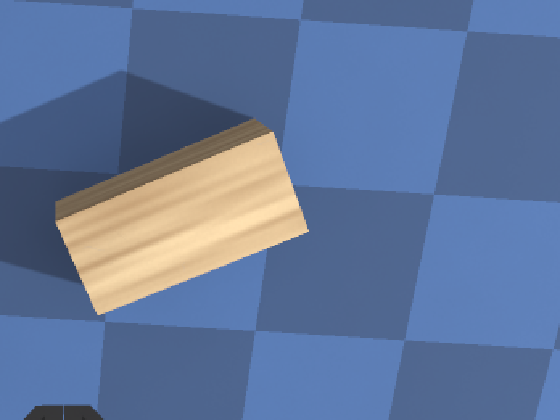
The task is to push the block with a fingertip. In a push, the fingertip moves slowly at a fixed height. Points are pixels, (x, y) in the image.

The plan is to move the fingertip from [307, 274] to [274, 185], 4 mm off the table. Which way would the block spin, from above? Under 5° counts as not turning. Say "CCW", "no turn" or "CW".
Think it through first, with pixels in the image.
In the image, it goes mostly up.
The center of mass is at [176, 215]. Projected to the push's height, it's at [174, 210].
The push's line passes right of the center of mass.
Pushing up, right of the center of mass, turns it counterclockwise.
Answer: CCW
